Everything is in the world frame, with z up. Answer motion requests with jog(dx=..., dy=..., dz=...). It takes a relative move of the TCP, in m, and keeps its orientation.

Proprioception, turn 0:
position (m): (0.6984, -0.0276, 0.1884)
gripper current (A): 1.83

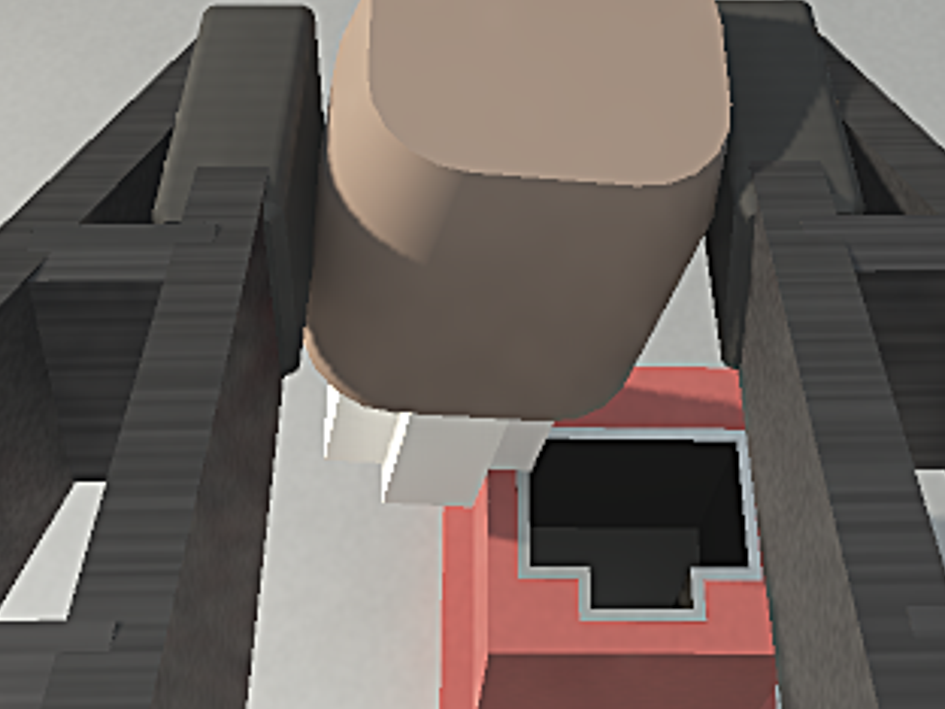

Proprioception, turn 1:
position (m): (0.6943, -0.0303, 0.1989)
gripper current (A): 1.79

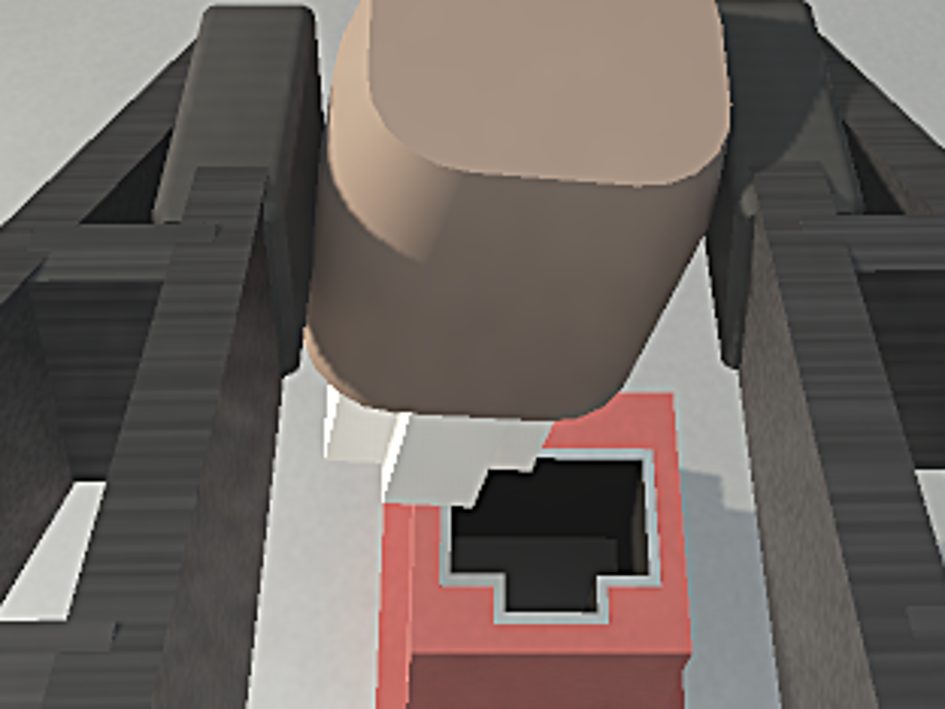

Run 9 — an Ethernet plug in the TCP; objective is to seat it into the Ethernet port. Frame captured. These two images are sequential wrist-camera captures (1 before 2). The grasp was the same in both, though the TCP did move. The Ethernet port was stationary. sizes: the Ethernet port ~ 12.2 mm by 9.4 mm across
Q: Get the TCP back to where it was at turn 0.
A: jog(dx=0.0041, dy=0.0027, dz=-0.0105)

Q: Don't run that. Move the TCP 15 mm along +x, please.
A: jog(dx=0.0150, dy=0.0000, dz=0.0000)
